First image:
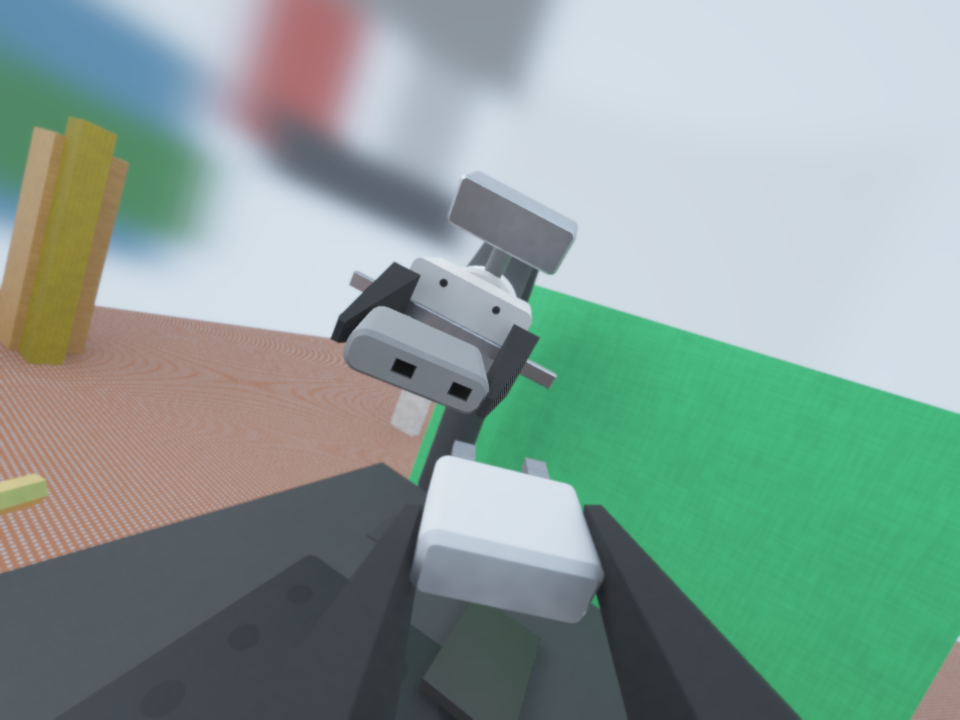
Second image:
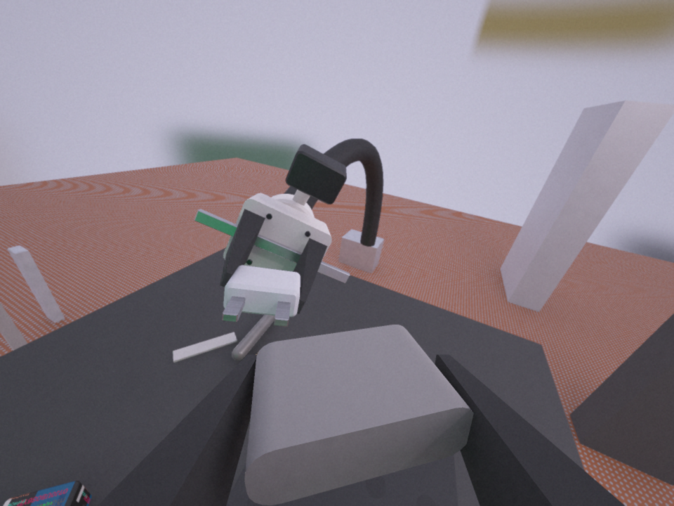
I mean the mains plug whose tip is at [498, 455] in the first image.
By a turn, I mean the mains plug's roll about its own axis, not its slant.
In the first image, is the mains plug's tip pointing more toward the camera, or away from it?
away
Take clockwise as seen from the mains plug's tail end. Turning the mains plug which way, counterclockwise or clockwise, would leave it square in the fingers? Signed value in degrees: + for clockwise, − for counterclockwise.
-16
